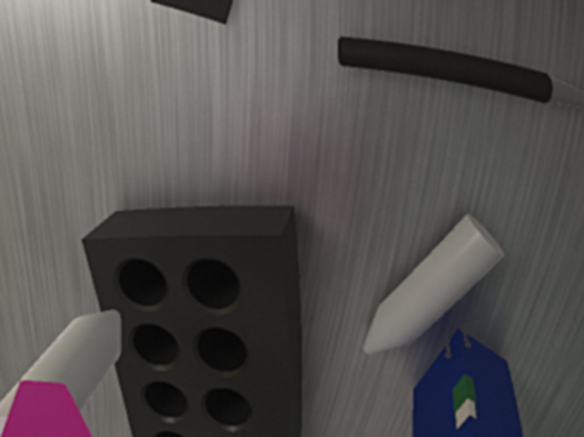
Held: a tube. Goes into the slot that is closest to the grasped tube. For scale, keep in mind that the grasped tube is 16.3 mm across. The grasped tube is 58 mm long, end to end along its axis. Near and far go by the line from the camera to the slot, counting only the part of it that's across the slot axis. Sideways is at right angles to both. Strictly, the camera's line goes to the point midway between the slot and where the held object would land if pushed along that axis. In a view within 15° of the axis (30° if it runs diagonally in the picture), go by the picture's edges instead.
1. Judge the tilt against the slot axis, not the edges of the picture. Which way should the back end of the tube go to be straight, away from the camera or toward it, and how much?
Away from the camera, 2 degrees.

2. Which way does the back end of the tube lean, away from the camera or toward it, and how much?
Toward the camera, 2 degrees.

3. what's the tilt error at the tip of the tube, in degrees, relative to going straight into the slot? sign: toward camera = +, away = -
-2°
